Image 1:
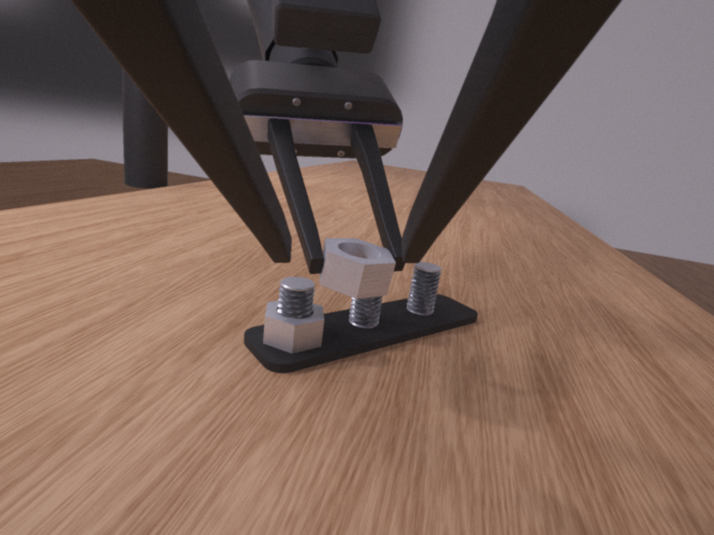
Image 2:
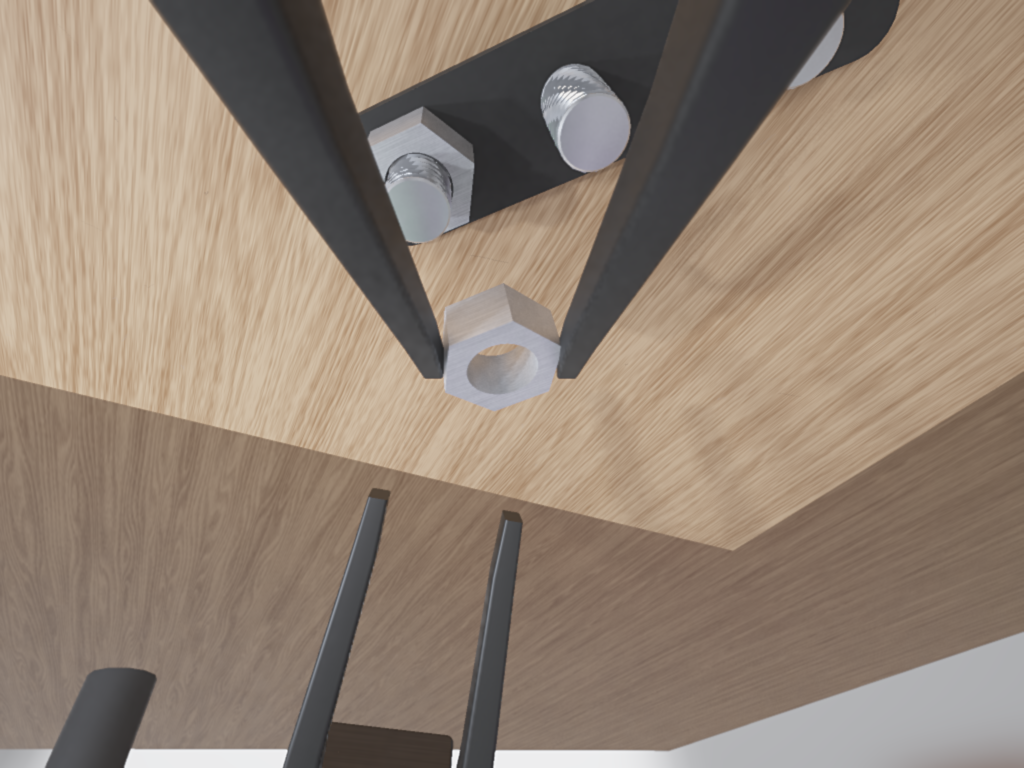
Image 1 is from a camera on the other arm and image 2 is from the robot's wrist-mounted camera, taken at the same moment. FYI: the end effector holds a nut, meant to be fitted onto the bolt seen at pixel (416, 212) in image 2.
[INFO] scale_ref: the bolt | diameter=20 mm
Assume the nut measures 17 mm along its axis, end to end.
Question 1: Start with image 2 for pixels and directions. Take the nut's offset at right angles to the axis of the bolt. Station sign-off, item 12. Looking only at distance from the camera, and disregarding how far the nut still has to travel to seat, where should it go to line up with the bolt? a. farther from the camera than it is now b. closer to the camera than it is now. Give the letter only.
b

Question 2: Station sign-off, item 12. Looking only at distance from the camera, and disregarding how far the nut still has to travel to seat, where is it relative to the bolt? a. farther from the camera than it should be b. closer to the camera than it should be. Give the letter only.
a

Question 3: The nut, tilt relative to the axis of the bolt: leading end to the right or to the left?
Left

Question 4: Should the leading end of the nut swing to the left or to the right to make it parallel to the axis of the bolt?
Right

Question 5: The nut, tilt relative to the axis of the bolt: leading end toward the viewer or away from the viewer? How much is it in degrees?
4 degrees toward

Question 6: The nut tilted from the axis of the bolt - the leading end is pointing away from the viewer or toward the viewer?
Toward
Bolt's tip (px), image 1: (297, 282)
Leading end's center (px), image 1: (352, 282)
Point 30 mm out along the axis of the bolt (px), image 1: (302, 229)
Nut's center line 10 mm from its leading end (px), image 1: (356, 263)
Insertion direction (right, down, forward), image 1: [-0.13, 0.94, 0.31]
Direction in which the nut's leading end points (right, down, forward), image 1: [-0.21, 0.91, 0.35]
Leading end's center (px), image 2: (494, 331)
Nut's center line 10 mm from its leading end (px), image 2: (499, 353)
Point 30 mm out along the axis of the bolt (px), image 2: (409, 267)
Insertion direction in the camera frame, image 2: [-0.09, -0.69, 0.72]
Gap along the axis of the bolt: 1.34 cm
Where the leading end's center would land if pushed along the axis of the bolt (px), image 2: (492, 306)
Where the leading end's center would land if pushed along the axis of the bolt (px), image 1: (348, 307)
